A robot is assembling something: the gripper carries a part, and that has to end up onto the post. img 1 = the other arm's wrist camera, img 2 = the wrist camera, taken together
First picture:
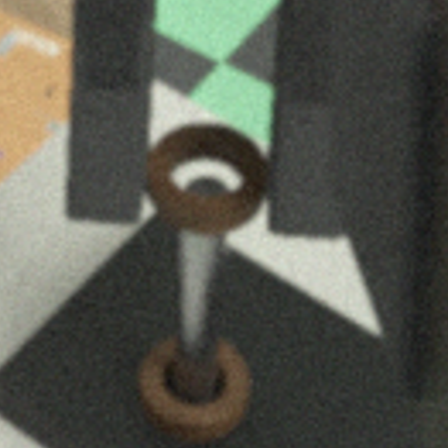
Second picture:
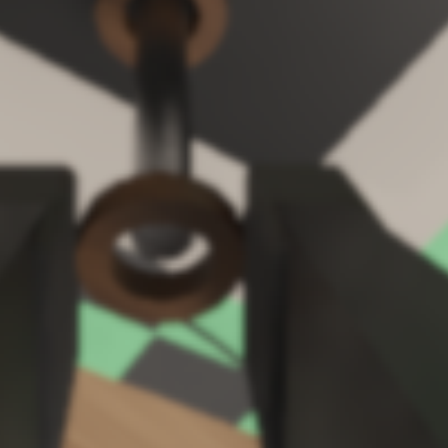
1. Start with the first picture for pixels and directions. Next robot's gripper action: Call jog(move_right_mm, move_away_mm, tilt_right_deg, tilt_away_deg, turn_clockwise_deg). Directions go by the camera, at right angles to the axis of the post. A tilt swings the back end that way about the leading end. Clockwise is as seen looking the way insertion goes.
jog(0.2, -0.7, 0, 0, 0)
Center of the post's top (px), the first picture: [207, 193]
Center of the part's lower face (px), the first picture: [205, 189]
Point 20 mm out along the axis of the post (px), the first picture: [214, 92]
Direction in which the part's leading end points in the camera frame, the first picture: [0.00, 0.73, 0.69]
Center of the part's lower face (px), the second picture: [160, 234]
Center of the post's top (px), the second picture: [162, 237]
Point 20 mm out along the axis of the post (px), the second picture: [163, 385]
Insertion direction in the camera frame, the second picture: [0.01, -0.64, 0.77]
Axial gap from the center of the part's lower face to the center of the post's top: 0 mm
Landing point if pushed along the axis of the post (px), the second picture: [160, 232]
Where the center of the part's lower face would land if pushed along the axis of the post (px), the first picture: [205, 190]
